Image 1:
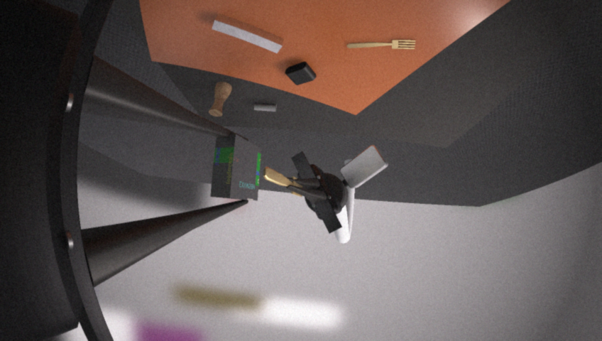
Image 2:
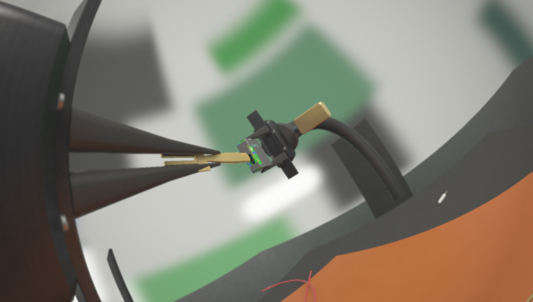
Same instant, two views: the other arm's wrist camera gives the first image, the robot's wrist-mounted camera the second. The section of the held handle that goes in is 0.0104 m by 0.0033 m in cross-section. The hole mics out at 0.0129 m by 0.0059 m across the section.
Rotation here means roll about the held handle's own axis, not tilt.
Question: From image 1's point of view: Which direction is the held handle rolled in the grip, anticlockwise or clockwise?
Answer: Clockwise
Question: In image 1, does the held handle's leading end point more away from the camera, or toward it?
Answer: Toward
